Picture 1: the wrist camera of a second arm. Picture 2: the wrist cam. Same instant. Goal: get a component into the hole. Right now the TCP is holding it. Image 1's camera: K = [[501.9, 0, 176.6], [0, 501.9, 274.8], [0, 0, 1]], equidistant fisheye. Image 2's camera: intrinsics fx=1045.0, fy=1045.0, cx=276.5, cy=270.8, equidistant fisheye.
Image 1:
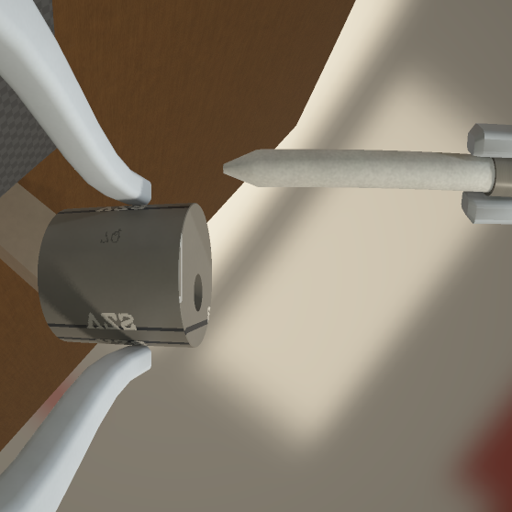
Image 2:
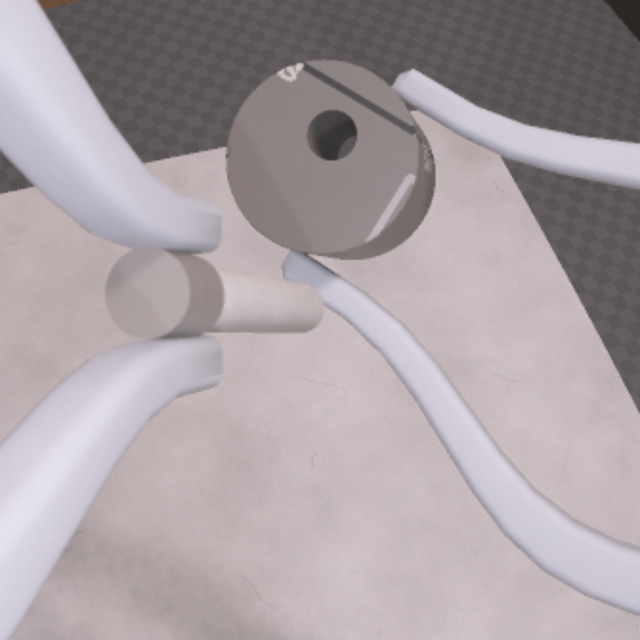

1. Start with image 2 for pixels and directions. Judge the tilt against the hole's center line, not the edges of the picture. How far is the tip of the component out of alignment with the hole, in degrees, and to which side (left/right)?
2.4 degrees, right
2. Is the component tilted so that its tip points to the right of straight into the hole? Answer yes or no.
yes
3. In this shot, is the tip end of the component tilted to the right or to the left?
It's tilted to the right.
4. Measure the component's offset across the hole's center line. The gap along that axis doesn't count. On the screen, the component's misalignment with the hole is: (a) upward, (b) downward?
(b) downward
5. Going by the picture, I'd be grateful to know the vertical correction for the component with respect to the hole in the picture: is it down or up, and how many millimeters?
Up, 35 mm
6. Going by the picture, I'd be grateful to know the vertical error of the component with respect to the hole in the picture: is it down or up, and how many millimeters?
Down, 35 mm
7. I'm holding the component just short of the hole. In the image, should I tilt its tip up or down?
Up
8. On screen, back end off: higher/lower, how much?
Higher, 2.4°
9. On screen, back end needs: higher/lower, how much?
Lower, 2.4°
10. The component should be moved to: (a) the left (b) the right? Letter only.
b
